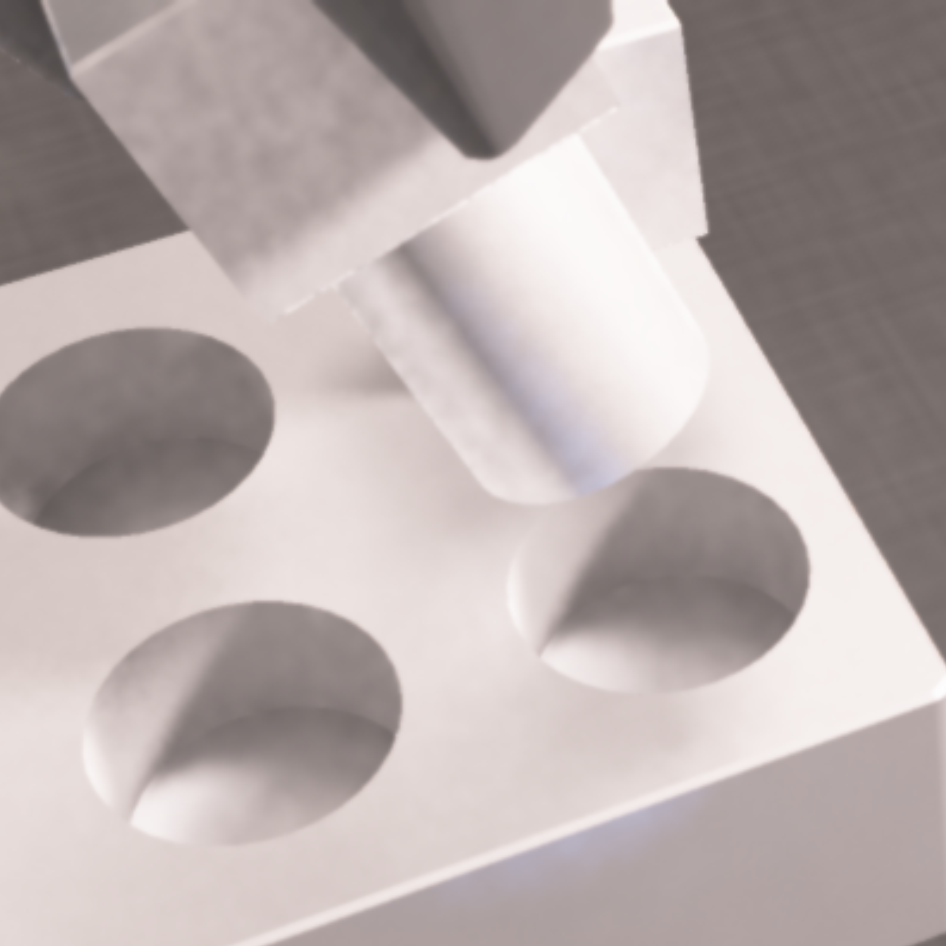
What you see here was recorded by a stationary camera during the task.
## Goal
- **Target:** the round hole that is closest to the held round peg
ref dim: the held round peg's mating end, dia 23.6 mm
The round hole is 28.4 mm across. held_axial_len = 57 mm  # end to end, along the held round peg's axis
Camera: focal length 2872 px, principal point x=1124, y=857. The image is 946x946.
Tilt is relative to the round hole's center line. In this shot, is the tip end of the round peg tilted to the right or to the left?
It's tilted to the right.
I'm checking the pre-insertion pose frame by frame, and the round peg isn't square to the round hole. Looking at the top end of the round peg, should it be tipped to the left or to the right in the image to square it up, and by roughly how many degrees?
To the right, about 20°
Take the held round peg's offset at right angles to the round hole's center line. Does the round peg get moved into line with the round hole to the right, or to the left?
right
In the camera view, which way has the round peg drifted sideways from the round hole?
To the left
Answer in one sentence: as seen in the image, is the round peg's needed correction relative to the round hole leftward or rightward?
Its needed correction is rightward.
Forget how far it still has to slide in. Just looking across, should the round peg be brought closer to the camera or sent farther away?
closer
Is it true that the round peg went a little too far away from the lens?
Yes
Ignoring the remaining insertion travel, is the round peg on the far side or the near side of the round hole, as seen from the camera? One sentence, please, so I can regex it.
It is on the far side.
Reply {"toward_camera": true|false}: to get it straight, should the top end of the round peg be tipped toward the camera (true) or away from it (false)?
{"toward_camera": true}
